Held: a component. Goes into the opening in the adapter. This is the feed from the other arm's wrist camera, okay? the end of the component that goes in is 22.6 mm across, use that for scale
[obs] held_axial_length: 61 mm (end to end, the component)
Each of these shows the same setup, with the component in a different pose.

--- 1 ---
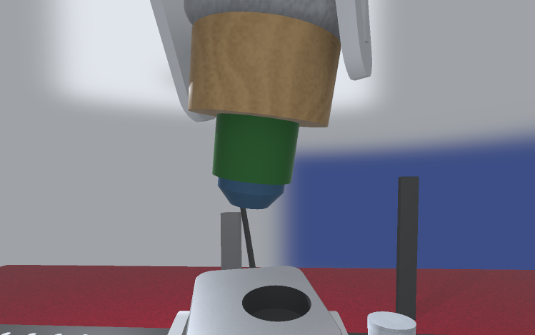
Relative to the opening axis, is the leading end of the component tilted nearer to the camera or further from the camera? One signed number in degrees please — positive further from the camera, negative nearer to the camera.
1
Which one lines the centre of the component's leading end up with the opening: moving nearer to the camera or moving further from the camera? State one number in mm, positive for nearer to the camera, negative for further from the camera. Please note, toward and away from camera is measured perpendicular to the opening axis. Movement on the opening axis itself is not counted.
11.7
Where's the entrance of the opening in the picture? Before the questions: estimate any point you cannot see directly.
(276, 301)
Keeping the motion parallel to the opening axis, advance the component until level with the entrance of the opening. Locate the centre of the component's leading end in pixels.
(250, 285)

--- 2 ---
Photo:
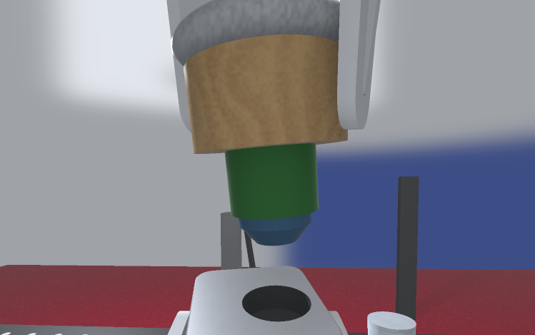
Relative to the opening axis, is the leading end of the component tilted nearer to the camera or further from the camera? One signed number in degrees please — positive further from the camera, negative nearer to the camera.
-2
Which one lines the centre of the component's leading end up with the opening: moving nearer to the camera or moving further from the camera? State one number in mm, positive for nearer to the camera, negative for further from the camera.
0.0
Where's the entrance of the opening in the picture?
(276, 301)
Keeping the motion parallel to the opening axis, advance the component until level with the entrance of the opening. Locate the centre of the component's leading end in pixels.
(276, 301)

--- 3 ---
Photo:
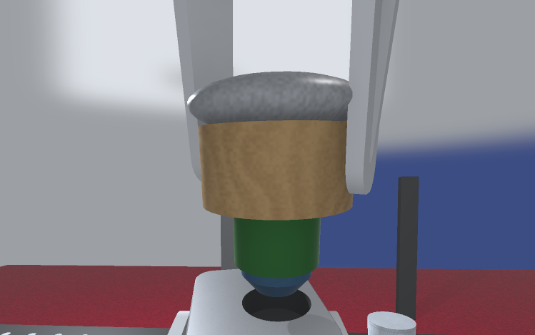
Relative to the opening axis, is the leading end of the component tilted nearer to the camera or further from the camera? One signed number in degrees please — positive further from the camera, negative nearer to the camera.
0
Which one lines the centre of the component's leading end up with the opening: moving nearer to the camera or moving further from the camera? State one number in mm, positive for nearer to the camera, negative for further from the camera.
0.0
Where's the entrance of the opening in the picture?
(276, 301)
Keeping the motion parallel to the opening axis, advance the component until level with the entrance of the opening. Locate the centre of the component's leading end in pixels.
(276, 301)

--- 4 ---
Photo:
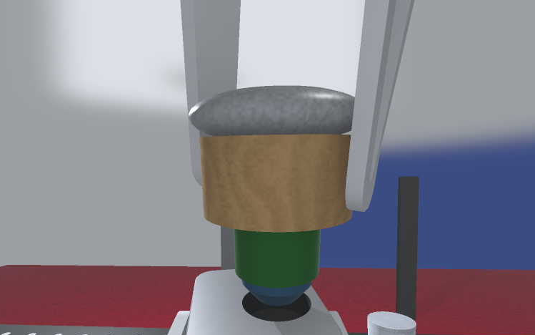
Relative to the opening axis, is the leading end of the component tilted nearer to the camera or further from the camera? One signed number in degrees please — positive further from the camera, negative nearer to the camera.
0
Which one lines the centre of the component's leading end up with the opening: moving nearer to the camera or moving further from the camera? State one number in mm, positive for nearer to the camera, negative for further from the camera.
0.0
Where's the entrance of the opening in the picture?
(276, 301)
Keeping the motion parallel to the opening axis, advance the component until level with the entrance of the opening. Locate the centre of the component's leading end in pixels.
(276, 301)

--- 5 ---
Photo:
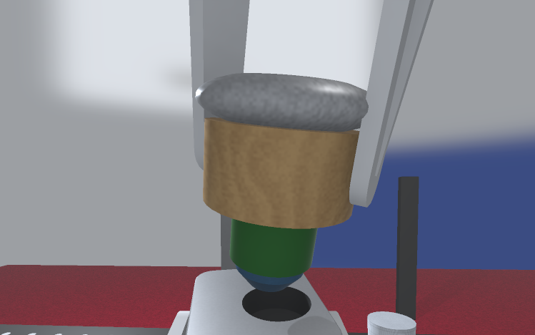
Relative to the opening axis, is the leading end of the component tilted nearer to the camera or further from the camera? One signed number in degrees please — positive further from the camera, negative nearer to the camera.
6
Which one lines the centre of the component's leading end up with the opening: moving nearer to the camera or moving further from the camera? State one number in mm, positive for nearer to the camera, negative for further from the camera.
3.0
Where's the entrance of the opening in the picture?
(276, 301)
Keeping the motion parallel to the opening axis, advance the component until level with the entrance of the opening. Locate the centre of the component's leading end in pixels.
(268, 296)

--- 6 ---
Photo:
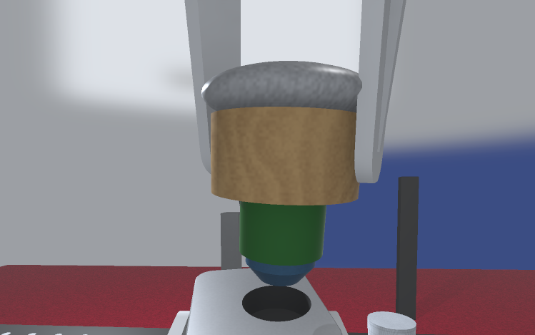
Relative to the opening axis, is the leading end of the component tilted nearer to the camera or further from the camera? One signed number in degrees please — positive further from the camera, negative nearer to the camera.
-1
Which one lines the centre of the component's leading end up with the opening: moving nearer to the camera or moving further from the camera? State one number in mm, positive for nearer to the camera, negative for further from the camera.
1.8
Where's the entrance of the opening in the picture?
(276, 301)
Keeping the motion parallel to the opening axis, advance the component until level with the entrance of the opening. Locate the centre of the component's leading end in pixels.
(279, 298)

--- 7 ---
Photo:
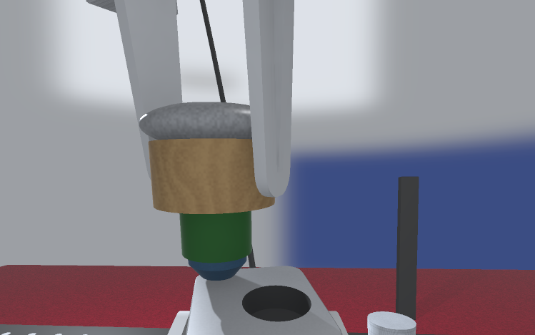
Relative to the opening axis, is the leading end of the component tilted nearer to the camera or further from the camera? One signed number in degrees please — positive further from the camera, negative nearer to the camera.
-2
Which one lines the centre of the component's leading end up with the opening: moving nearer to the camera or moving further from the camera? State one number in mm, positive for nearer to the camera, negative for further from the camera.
20.2
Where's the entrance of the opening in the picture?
(276, 301)
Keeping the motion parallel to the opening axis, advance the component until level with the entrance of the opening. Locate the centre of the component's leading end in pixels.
(218, 277)

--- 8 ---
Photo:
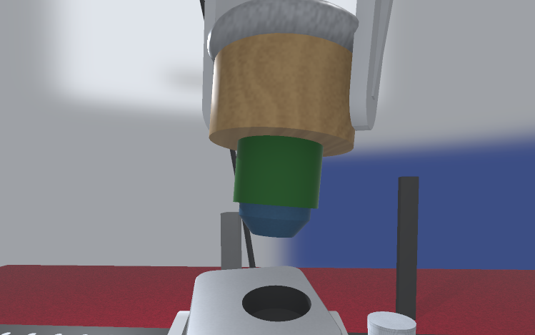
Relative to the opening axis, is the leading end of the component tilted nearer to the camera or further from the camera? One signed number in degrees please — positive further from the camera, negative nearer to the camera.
-11
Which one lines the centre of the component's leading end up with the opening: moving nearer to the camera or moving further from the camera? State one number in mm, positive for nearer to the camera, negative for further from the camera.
1.5
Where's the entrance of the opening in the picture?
(276, 301)
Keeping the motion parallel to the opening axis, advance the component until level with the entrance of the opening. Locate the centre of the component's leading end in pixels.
(272, 299)
